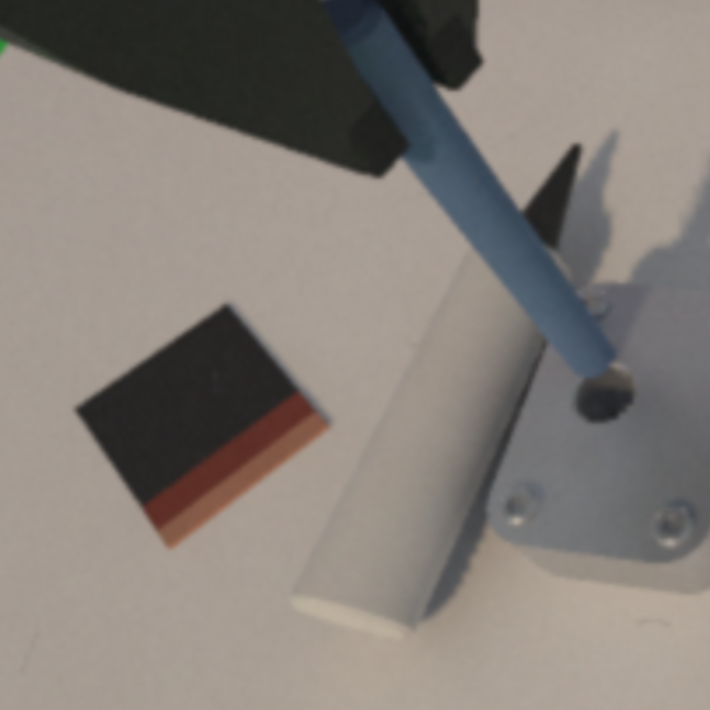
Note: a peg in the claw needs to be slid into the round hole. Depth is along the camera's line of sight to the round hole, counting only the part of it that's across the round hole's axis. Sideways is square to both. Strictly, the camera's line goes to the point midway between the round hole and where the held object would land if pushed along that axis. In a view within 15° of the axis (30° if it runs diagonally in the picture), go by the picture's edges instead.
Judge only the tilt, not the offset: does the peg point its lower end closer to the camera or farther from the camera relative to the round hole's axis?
farther
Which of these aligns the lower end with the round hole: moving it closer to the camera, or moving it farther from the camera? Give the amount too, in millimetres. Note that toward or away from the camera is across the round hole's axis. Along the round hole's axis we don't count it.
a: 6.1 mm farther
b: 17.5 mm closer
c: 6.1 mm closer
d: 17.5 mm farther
c
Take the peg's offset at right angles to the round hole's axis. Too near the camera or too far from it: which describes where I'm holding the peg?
Too far from it.
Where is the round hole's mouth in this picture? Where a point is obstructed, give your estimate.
(603, 392)
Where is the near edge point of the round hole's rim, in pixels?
(619, 413)
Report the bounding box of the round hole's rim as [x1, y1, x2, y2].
[573, 365, 634, 419]
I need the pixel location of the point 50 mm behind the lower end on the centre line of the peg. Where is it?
(446, 160)
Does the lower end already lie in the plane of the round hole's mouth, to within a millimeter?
yes
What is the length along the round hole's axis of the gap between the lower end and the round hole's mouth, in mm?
0.2 mm
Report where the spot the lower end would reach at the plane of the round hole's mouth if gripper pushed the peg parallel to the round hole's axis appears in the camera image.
(594, 360)
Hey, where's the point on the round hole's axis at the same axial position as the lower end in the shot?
(603, 391)
